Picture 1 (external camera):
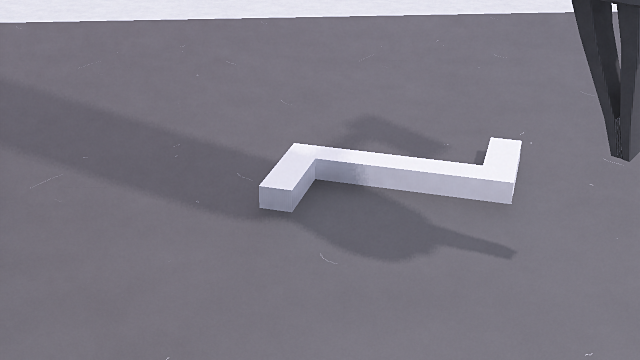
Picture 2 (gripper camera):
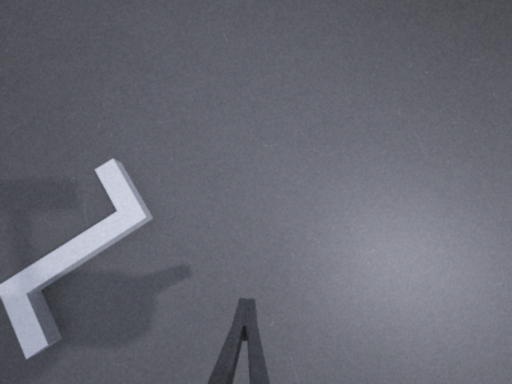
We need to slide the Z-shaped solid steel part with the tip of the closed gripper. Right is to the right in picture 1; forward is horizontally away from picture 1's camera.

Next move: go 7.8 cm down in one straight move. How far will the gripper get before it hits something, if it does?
All the way
